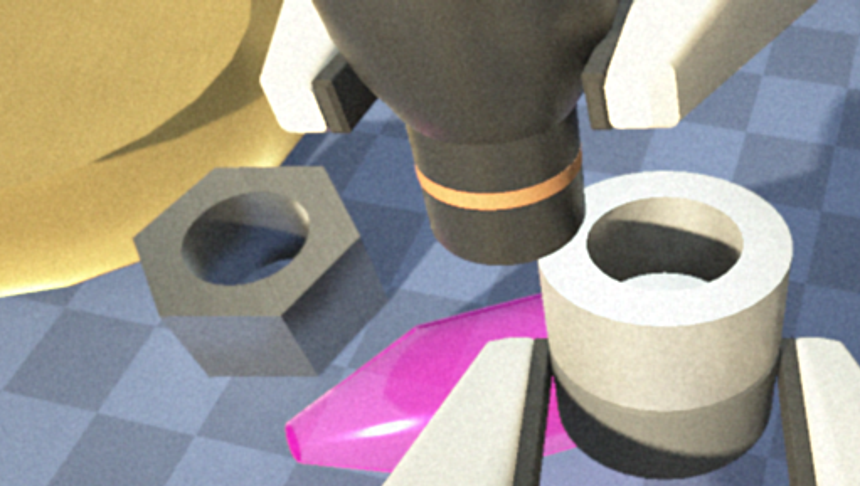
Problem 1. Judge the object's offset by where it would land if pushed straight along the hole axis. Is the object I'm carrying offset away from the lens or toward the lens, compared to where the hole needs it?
It's offset away from the lens.
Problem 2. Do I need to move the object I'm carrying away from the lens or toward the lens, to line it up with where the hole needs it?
I need to move it toward the lens.
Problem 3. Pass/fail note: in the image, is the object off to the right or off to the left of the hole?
Off to the left
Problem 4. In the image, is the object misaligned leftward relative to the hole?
Yes
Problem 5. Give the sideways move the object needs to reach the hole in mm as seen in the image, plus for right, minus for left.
+15.8 mm
